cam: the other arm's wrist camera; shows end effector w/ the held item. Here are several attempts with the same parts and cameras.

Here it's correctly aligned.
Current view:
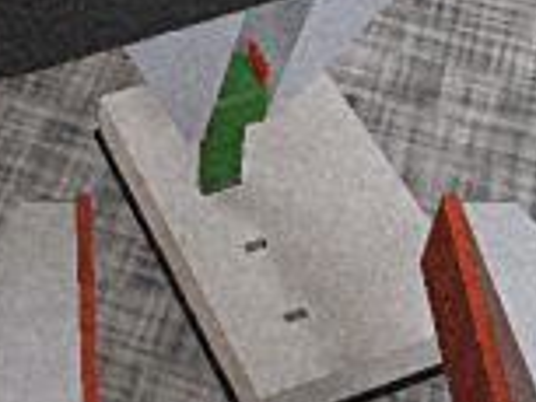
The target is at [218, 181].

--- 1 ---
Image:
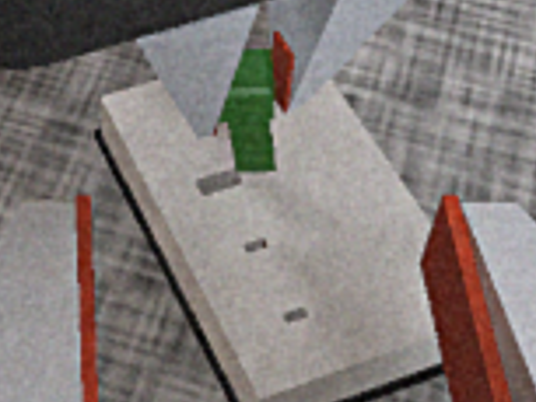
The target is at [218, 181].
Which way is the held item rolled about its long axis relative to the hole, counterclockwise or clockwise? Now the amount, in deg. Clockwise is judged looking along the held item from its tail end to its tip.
clockwise, 26°
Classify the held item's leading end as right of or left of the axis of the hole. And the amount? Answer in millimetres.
right, 7 mm
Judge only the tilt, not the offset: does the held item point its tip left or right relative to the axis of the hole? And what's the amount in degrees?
right, 9°
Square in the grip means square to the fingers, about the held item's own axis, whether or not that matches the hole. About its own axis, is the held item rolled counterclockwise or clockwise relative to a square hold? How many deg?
clockwise, 26°
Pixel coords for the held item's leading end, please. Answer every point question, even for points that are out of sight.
[256, 166]
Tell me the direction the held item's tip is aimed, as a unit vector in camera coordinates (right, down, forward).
[0.20, 0.69, 0.69]

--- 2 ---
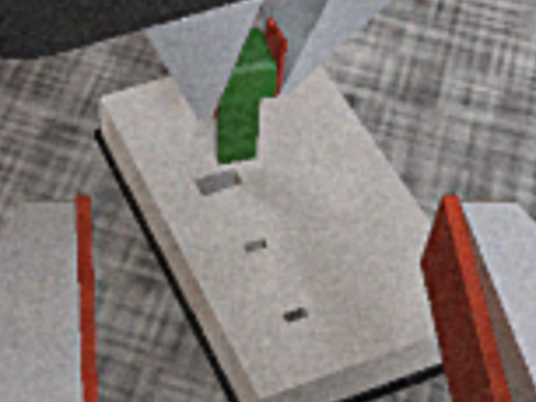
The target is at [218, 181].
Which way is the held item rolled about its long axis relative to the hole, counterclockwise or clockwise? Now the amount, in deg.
clockwise, 10°
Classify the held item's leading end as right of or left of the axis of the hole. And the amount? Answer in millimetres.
right, 3 mm
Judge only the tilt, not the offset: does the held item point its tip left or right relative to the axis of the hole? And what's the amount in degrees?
right, 2°
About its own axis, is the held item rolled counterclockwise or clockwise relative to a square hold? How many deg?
clockwise, 10°
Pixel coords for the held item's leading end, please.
[235, 157]
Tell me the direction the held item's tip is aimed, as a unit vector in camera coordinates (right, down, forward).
[0.07, 0.76, 0.65]
